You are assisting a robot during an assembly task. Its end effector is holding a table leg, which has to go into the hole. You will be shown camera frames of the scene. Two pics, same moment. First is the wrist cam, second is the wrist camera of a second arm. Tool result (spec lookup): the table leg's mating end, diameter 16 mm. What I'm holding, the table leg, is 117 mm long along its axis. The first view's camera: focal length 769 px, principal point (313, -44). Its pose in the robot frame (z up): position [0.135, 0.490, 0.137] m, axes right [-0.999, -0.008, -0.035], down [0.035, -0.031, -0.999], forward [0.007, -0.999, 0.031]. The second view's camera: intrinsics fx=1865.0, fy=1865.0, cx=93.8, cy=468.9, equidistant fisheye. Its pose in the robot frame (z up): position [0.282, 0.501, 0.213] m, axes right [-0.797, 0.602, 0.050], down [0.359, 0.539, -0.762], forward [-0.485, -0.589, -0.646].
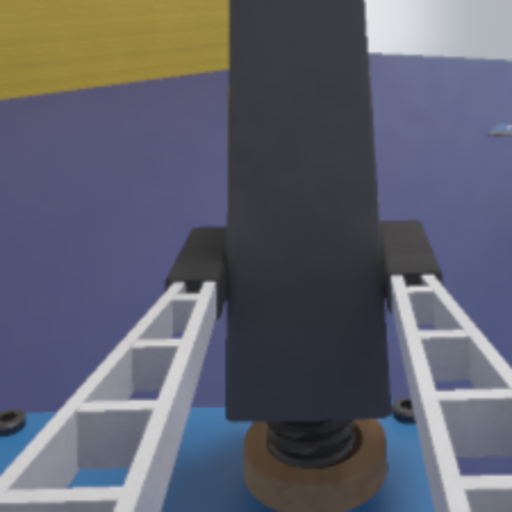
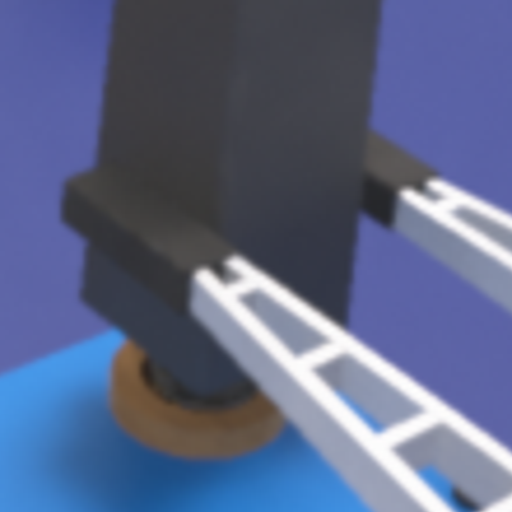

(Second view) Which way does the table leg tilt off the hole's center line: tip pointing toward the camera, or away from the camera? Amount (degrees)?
0°
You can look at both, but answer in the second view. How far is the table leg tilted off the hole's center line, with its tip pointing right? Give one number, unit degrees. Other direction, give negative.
0
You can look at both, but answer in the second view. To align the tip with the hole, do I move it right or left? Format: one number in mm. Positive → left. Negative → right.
0.6
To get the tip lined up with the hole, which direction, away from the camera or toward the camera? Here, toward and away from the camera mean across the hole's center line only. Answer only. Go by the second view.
away
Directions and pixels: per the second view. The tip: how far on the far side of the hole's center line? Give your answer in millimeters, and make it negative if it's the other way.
-1.6
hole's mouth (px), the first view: (314, 438)
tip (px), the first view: (311, 442)
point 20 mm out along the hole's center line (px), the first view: (310, 325)
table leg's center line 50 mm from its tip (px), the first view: (303, 159)
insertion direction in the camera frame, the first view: [0.03, 1.00, -0.03]
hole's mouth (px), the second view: (201, 373)
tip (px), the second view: (205, 379)
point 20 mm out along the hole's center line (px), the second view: (214, 255)
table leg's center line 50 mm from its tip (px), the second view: (241, 62)
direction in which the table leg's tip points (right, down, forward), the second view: [-0.06, 0.76, 0.64]
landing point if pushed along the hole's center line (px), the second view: (205, 380)
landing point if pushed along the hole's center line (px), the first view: (311, 443)
